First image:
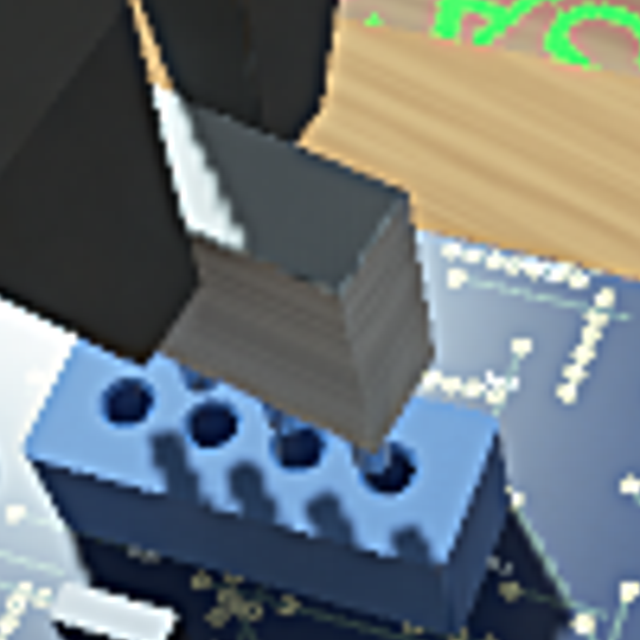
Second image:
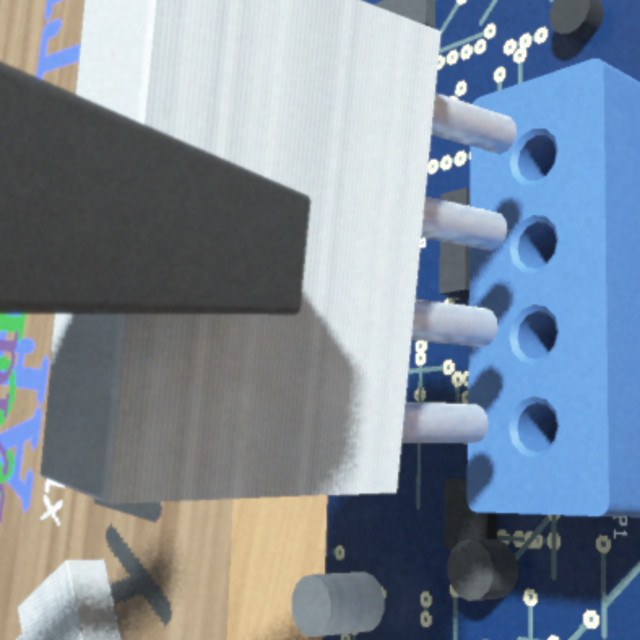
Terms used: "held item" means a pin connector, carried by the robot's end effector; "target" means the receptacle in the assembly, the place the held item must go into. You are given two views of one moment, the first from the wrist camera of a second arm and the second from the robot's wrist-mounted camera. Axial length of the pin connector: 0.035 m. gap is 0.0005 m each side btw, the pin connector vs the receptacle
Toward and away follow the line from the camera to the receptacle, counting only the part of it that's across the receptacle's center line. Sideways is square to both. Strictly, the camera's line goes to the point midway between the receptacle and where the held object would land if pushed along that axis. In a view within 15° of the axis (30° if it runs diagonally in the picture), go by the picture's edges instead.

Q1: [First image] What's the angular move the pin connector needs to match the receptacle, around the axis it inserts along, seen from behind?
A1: 9.5 degrees counterclockwise
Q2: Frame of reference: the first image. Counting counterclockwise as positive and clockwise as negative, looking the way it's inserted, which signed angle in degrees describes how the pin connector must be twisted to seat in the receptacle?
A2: 9.5°
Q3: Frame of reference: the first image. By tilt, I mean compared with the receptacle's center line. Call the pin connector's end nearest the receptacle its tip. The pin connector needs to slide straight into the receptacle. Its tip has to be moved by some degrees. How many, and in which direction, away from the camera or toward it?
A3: 4.0 degrees, toward the camera.
